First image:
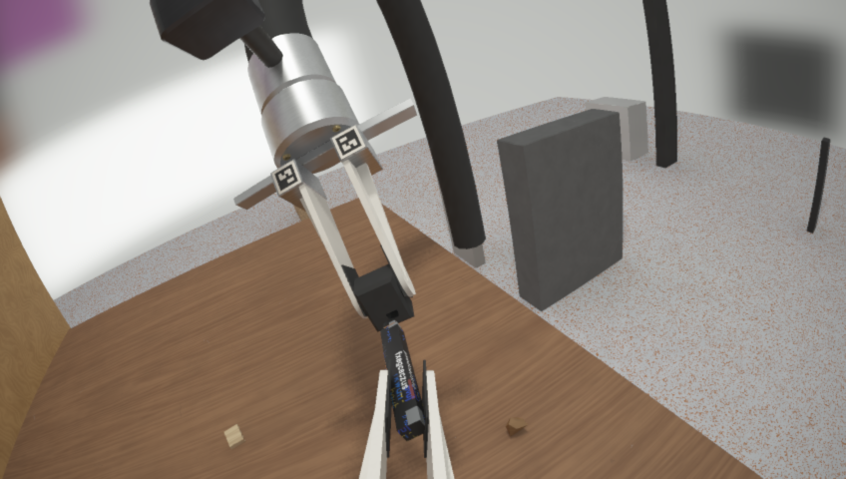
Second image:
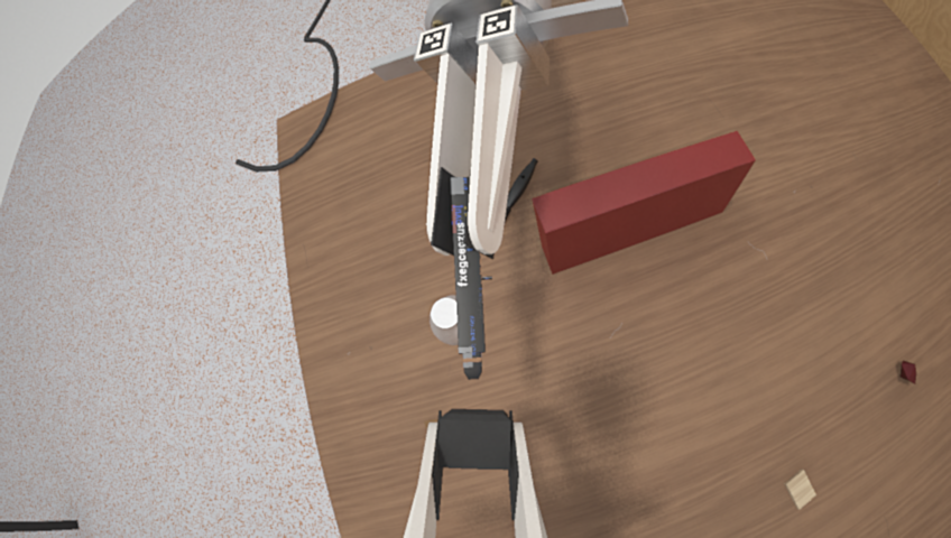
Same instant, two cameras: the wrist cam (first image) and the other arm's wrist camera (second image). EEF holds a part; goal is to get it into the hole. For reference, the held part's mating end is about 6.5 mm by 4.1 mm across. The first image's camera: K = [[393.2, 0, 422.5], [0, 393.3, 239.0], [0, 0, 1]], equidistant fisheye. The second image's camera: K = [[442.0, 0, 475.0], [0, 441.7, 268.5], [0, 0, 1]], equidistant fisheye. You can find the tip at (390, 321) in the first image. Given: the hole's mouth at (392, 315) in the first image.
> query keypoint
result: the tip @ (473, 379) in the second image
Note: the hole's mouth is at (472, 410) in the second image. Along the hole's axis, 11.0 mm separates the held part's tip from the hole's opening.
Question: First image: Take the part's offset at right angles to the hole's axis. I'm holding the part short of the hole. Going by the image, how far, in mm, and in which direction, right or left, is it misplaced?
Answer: 1.7 mm, left
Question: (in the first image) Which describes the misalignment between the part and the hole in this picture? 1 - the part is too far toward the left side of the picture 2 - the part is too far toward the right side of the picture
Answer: 1
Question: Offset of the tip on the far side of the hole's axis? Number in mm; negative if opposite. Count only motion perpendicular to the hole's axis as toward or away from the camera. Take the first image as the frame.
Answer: -3.5
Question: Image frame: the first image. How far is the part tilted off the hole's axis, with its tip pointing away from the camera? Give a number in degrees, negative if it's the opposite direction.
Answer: 2
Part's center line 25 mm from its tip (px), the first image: (396, 350)
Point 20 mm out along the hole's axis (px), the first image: (394, 337)
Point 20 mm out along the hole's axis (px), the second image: (473, 354)
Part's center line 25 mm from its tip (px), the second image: (469, 308)
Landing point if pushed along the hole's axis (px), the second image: (472, 410)
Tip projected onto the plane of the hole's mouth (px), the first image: (389, 309)
